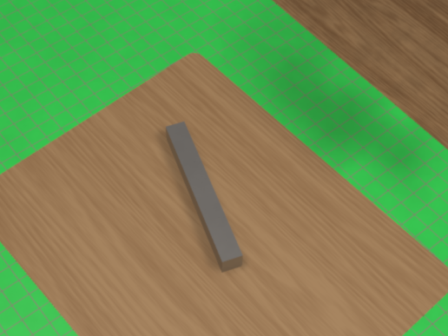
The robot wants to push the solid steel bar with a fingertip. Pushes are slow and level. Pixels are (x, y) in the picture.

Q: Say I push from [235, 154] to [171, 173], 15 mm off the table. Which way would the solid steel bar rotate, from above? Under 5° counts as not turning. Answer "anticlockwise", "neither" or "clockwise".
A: anticlockwise
